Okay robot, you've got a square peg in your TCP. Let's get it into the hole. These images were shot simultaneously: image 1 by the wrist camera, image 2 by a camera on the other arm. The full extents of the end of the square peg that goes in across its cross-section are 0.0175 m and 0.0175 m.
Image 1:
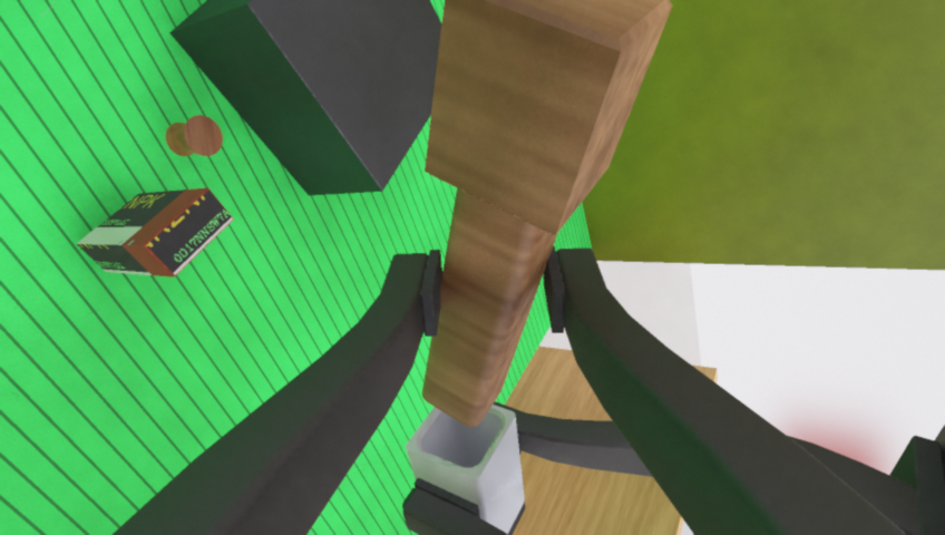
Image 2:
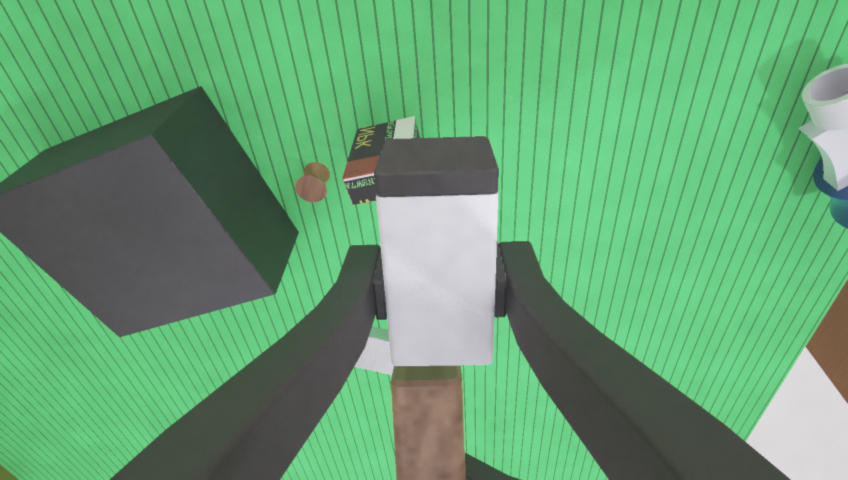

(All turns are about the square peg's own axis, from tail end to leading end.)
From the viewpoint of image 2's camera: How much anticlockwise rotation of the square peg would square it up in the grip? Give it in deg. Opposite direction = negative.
-29
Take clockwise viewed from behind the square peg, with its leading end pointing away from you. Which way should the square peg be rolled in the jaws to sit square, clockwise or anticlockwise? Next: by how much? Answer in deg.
29° anticlockwise
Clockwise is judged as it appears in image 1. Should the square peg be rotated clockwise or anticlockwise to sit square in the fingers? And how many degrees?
29° anticlockwise
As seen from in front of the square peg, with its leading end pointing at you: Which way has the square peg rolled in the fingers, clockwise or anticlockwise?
Anticlockwise
